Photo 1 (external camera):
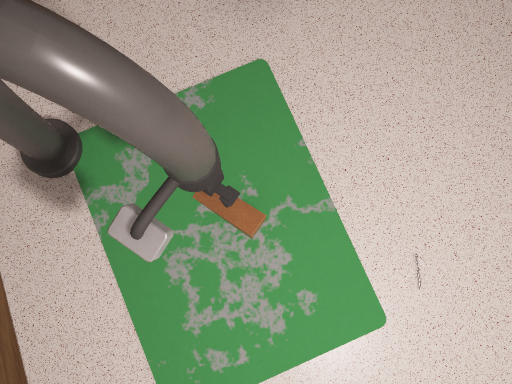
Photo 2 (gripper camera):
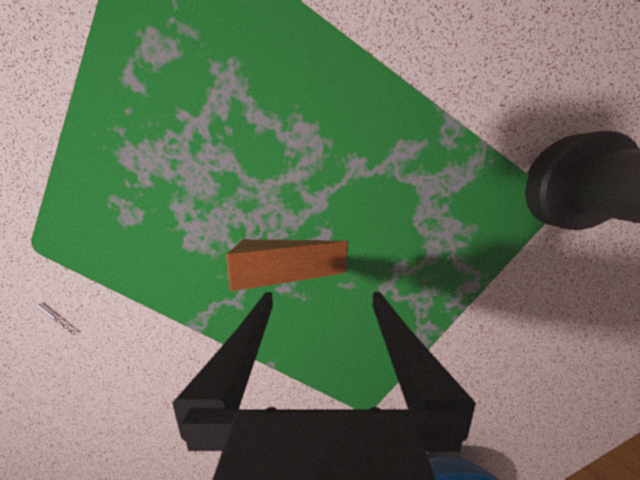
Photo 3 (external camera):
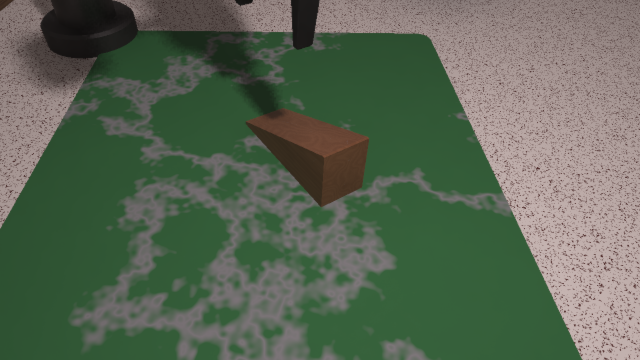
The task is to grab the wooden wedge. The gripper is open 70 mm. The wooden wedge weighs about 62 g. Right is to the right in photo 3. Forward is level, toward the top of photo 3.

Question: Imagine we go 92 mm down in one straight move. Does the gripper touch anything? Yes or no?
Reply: Yes
